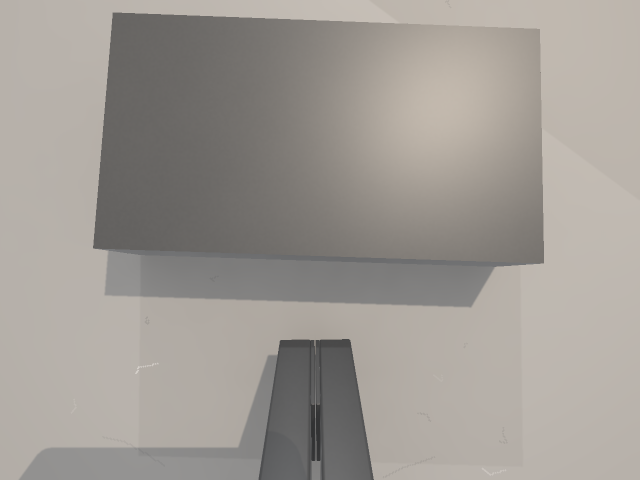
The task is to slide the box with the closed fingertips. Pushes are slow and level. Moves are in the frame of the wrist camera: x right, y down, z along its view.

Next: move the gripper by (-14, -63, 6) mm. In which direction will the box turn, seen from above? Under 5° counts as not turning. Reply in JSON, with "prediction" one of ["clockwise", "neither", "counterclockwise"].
{"prediction": "clockwise"}
